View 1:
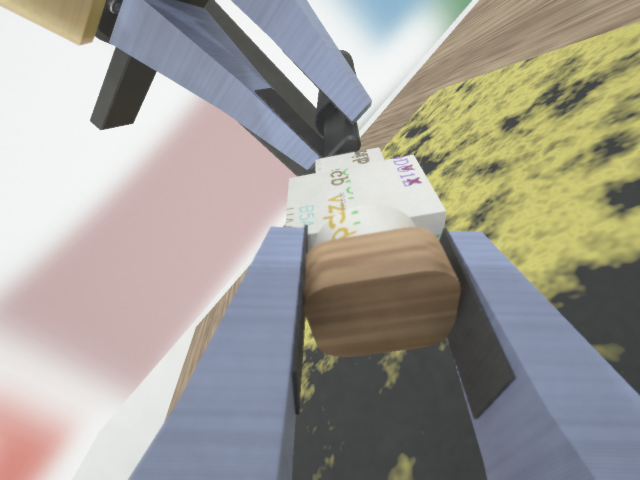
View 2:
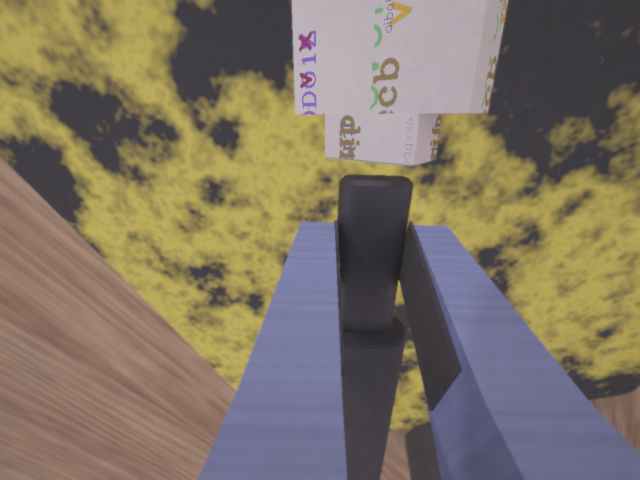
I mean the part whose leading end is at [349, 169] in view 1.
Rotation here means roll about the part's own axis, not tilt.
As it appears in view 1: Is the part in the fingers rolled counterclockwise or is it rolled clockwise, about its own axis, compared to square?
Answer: counterclockwise
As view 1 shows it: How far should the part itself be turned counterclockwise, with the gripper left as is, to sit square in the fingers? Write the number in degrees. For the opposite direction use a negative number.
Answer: -12
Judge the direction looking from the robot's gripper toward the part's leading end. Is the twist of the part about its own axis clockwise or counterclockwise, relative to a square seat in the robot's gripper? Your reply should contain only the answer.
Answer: counterclockwise
